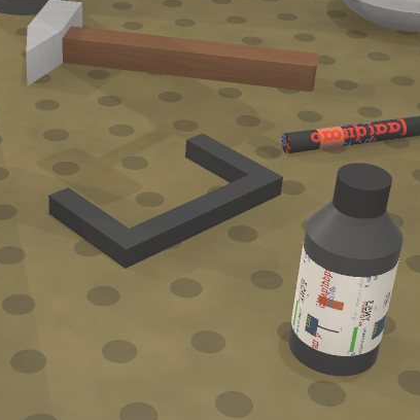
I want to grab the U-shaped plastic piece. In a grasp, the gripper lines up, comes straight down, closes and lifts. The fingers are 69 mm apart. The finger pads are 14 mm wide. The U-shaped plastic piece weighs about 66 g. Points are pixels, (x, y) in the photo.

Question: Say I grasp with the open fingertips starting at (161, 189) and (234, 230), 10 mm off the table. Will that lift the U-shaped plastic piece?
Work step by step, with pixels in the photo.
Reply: Way in: clear.
The fingers overlap it by 5 mm from their tips.
Width at the pads: 17 mm
Once gripped, the pads press on it head-on.
Weight: about 66 g
Center of mass: (180, 203), 20 mm horizontally from the middle of where it's gripped
The pads can hold that.
Answer: Yes
